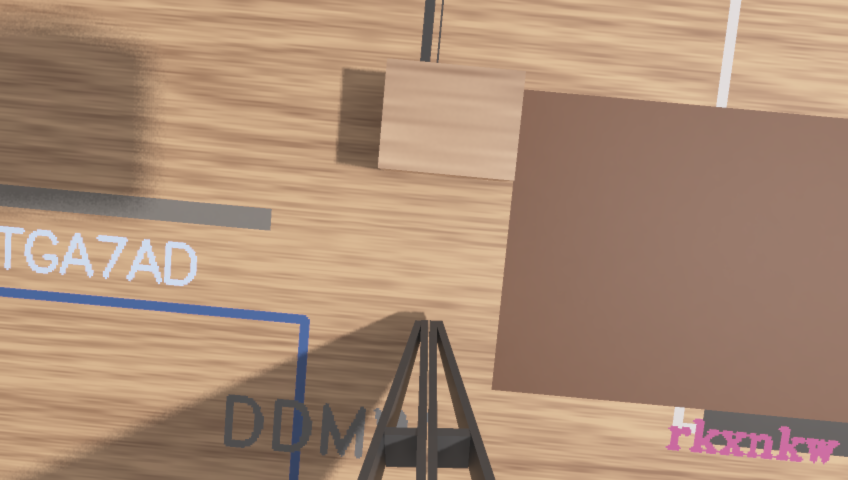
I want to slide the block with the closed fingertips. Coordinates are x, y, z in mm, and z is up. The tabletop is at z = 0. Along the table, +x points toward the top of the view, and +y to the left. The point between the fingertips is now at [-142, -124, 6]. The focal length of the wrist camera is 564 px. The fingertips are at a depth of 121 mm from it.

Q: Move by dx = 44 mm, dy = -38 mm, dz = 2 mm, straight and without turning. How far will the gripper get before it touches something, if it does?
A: All the way

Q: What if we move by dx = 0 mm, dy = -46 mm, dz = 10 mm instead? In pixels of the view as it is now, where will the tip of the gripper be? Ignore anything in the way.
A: [663, 340]
